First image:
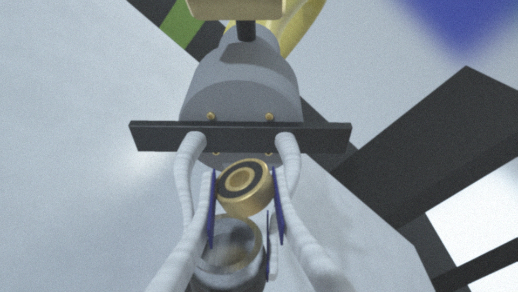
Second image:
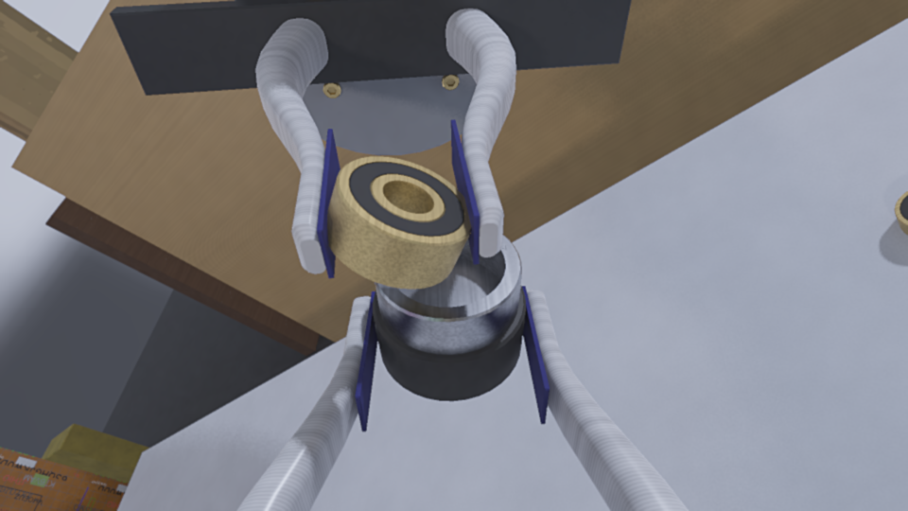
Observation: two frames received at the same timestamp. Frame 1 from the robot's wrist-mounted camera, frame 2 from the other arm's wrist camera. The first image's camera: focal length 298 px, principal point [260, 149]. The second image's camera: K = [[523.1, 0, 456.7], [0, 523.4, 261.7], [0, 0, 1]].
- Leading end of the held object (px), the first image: [249, 194]
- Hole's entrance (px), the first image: [225, 240]
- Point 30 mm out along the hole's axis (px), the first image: [219, 178]
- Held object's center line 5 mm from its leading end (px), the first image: [243, 185]
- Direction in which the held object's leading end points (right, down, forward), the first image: [0.38, 0.73, 0.56]
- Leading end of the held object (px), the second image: [391, 240]
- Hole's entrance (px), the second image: [447, 263]
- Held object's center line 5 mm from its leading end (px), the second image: [401, 216]
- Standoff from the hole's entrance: 15 mm
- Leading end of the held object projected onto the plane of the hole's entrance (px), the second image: [399, 301]
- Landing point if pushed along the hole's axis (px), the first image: [250, 221]
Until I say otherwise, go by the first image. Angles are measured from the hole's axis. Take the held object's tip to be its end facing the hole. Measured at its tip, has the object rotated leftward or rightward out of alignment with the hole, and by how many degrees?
Rightward, 23°
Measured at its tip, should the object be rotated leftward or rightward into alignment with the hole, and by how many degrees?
Leftward, 23°
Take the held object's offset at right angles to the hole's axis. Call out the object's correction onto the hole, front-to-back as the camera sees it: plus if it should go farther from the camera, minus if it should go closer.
-8 mm
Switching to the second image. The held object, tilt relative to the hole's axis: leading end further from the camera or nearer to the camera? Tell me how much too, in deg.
2° nearer
